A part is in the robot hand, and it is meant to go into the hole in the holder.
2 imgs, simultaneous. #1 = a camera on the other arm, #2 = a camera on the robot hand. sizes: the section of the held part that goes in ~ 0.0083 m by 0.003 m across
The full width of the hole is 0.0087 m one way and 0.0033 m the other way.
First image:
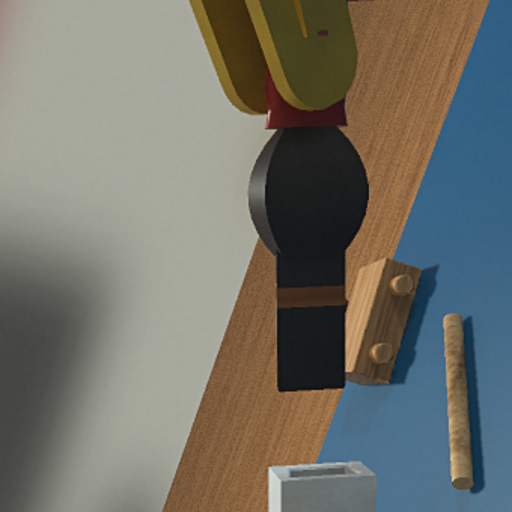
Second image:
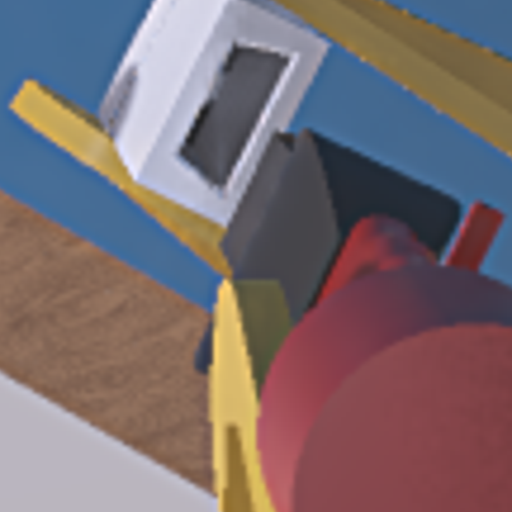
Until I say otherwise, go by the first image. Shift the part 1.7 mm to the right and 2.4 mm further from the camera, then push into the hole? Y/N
Yes. It's already straight, so go ahead.
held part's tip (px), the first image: (308, 388)
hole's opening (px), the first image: (321, 470)
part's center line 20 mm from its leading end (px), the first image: (307, 220)
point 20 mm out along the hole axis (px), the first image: (322, 311)
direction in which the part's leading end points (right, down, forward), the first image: [0.03, 0.99, 0.16]
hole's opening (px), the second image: (232, 112)
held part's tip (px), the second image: (270, 198)
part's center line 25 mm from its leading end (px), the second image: (332, 292)
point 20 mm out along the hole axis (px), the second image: (285, 176)
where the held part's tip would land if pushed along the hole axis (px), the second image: (242, 162)
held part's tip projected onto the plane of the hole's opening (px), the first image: (307, 476)
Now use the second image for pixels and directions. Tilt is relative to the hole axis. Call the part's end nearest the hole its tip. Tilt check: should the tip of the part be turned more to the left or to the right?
left
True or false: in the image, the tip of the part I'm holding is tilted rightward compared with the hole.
True
